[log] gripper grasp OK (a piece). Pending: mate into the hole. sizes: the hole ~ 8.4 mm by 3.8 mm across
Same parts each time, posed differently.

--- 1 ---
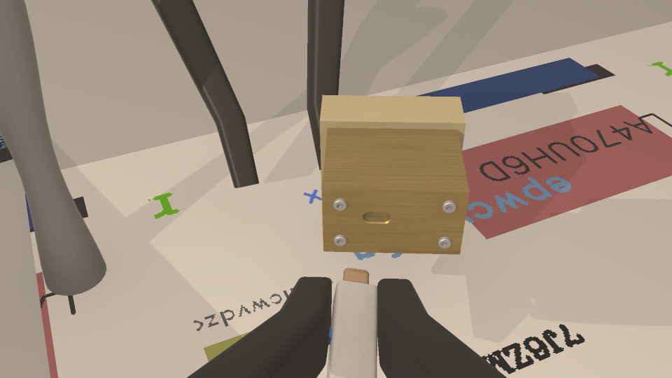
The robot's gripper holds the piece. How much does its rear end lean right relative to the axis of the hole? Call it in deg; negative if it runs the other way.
-1
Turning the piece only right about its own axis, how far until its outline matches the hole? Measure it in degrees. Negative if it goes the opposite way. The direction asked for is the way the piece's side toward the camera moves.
-9
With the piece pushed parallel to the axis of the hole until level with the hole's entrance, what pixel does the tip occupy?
(357,220)

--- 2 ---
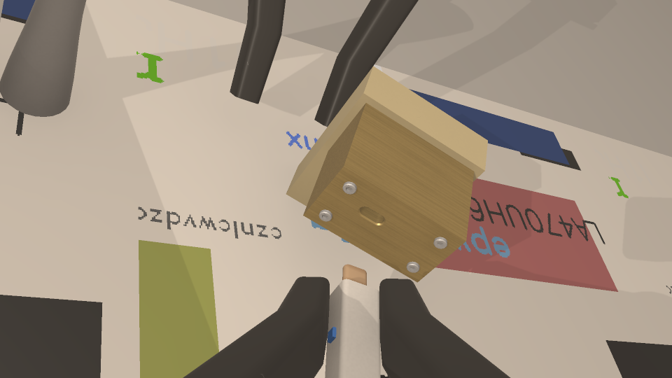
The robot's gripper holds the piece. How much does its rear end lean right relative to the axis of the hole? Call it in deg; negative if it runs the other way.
11
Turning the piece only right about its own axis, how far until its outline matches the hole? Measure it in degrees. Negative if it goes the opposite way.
3
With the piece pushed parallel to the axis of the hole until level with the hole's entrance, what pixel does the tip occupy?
(368,219)

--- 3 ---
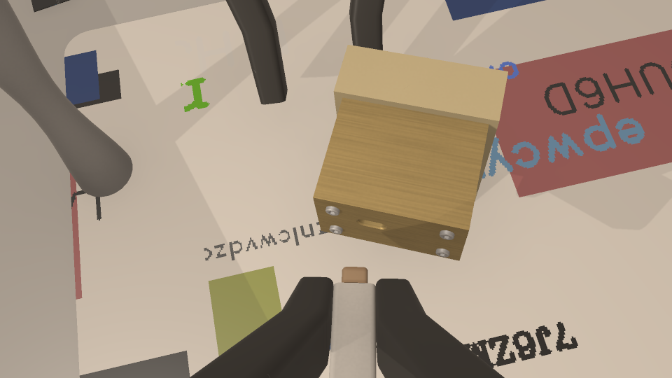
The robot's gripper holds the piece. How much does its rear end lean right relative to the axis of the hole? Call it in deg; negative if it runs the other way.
10
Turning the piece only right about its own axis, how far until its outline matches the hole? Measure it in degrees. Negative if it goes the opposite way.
0
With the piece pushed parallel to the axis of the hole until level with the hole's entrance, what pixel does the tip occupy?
(366,222)
